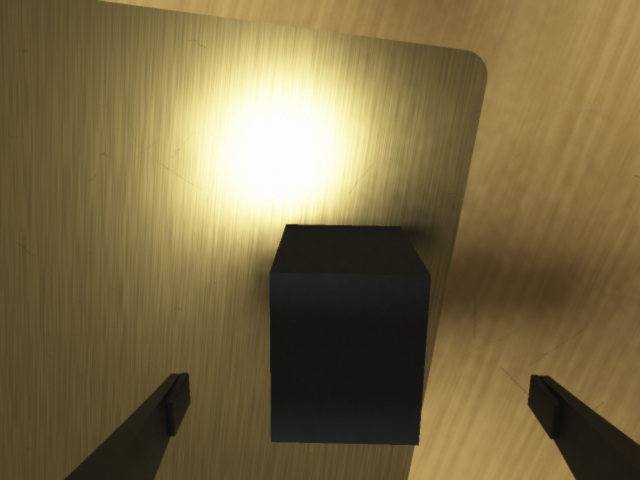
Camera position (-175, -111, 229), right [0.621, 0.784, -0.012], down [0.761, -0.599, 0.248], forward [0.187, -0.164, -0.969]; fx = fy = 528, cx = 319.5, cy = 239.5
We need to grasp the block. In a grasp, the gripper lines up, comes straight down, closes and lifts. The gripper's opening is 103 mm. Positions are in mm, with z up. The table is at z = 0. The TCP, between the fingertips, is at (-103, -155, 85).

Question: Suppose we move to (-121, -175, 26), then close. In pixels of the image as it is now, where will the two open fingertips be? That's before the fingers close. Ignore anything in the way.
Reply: (162, 309) and (412, 310)

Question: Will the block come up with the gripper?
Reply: Yes

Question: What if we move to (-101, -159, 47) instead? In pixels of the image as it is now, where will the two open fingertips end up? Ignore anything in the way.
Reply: (211, 344) and (486, 345)

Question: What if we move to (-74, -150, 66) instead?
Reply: (268, 410) and (566, 412)

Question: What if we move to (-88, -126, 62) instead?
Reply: (300, 336) and (602, 337)

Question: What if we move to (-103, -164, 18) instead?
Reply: (213, 318) and (452, 319)

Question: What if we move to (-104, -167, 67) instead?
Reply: (176, 377) and (478, 379)

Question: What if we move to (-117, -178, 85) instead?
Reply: (106, 395) and (442, 397)

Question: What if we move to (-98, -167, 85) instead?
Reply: (174, 419) and (506, 421)
